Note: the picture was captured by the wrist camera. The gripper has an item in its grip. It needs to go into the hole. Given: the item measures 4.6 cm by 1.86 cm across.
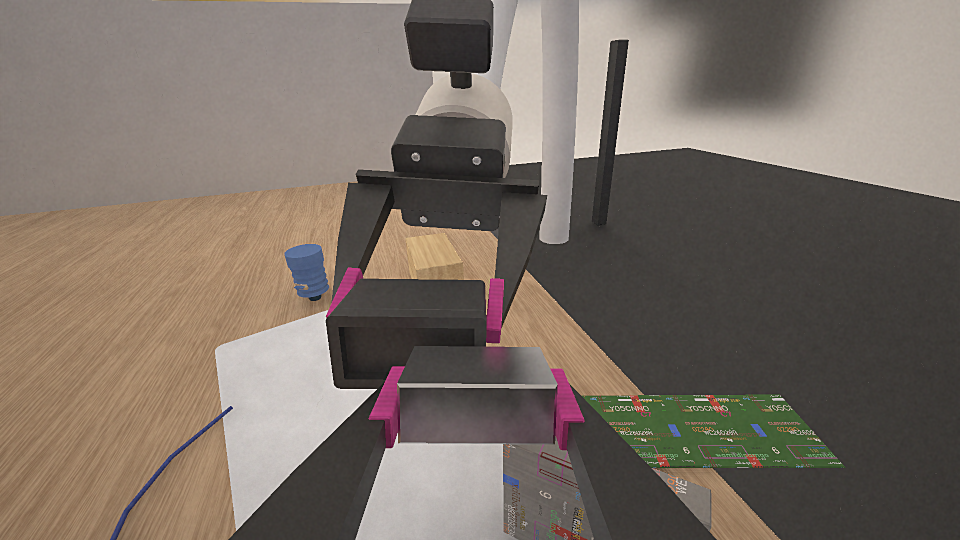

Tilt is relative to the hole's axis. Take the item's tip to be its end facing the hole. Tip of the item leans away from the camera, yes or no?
Yes
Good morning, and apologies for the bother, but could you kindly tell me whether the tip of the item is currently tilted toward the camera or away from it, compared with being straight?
Away
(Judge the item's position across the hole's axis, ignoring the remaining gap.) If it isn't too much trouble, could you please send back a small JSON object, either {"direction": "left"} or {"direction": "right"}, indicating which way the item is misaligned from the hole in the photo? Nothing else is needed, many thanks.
{"direction": "right"}
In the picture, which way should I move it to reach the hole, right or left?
left
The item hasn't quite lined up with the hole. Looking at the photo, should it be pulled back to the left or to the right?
It should be pulled back to the left.
